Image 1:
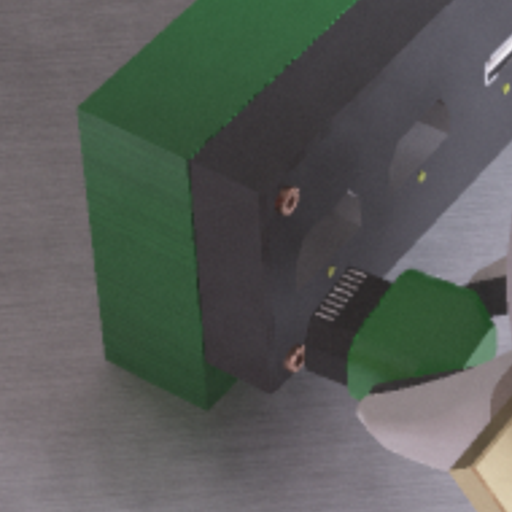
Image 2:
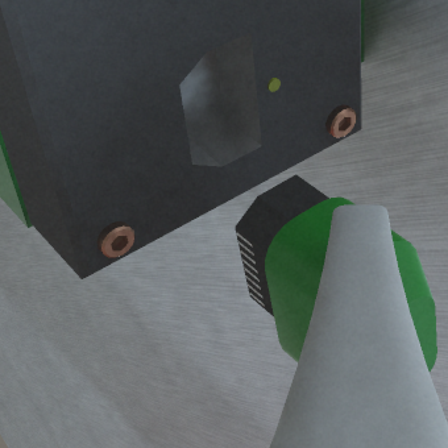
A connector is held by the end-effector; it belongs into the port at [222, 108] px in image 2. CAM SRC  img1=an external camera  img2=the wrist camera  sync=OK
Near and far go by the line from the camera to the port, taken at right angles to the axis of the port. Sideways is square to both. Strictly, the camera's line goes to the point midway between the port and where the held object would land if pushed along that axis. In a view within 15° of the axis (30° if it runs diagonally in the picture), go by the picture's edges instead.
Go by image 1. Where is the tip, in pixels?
x=330, y=311
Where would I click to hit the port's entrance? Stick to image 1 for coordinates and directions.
x=328, y=236
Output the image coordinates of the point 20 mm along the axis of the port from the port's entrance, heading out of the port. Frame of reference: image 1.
x=422, y=280
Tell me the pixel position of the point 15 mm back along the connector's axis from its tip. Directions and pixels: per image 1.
x=407, y=341
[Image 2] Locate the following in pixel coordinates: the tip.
x=272, y=243
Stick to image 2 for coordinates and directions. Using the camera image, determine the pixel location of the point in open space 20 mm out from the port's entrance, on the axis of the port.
x=314, y=185
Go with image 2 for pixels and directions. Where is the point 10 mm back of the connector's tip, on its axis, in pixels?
x=317, y=278
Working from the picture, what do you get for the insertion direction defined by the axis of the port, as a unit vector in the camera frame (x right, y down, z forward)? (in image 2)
[-0.66, -0.55, 0.50]
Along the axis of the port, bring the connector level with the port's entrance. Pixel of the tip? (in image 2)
x=224, y=199
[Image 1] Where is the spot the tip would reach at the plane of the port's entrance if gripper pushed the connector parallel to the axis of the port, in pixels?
x=274, y=284
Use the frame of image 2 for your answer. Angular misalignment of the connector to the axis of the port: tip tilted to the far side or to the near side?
Far side
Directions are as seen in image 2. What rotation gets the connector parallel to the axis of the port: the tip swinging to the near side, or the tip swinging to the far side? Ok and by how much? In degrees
Near side, 4.8°
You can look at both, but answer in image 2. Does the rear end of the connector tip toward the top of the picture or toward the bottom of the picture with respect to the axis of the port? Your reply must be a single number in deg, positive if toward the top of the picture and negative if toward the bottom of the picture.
+3.1
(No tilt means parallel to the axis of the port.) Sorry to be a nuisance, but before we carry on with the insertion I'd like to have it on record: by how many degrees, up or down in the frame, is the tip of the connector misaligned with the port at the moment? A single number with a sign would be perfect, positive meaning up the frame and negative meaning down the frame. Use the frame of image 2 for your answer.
-3.1°
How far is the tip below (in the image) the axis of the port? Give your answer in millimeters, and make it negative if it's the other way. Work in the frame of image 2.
+9.4
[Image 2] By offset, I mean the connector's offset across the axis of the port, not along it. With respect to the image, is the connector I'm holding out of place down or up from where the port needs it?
down
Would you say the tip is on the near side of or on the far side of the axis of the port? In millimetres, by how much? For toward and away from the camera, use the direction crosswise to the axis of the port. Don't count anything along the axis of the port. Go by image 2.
Far side, 12.9 mm
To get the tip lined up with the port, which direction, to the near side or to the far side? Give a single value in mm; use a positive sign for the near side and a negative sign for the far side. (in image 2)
+12.9
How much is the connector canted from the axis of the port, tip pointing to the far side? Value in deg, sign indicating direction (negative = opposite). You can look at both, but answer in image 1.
-3.7
